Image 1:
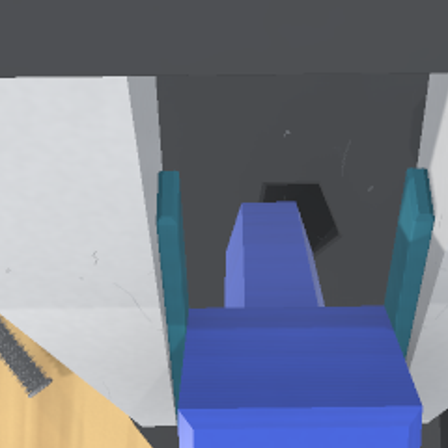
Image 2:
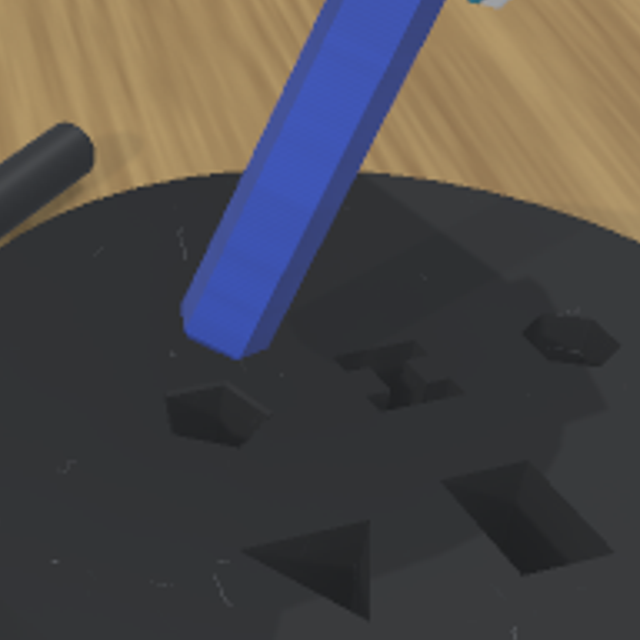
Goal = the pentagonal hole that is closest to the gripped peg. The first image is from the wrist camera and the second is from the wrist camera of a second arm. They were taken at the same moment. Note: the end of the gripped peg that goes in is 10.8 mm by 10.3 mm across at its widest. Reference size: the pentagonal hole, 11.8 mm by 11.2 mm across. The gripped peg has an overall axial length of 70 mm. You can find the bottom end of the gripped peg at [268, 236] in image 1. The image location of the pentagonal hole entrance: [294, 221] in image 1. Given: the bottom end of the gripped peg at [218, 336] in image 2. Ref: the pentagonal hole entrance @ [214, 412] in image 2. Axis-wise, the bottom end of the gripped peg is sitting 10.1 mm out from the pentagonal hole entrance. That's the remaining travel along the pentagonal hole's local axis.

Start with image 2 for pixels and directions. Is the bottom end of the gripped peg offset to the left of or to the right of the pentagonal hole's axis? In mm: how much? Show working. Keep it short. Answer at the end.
Tip at [218, 336], pentagonal hole at [214, 412]
Gap along the axis ≈ 10.1 mm
Pushed straight in, it lands at [208, 407]
Its miss has a component of 7.0 px left
Scale that way ≈ 8.77 px/mm
Offset = 7.0 / 8.77 = 0.8 mm
Answer: Left, 0.8 mm
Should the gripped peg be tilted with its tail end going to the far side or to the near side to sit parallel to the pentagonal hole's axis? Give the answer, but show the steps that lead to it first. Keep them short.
If it were straight, the gripped peg would be seen about 55° from end-on
It's seen about 67° from end-on
Its tail end leans 67 - 55 = 12° to the far side, so its tip points to the near side
Answer: Near side
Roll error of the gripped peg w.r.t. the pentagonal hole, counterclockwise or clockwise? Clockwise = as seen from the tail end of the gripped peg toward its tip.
Clockwise
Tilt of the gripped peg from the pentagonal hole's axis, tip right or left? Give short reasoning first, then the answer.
Tip at [218, 336]
30 mm back along its center line: [338, 93]
If it were straight, that would be at [252, 93]
The difference has a component of 86.6 px right
At about 10.01 px/mm, that's 86.6 / 10.01 = 8.7 mm
Its tail end leans asin(8.7 / 30) = 17° that way, so its tip points left
Answer: Left
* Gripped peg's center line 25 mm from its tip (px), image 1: [275, 301]
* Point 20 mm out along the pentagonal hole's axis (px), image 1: [245, 271]
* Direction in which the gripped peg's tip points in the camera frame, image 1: [-0.01, -0.38, 0.93]
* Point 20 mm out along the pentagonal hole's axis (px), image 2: [235, 266]
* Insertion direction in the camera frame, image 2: [-0.01, 0.78, 0.63]
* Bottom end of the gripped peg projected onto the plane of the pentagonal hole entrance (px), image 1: [292, 213]
